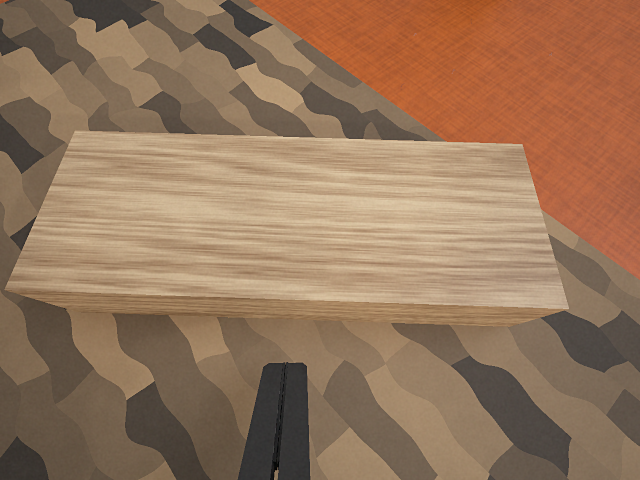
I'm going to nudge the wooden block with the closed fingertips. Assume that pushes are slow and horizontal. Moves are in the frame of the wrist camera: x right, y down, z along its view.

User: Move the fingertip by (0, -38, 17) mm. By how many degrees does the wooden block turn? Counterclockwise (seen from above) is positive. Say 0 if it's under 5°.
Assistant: 0

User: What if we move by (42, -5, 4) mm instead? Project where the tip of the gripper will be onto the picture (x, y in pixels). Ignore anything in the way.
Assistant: (413, 347)
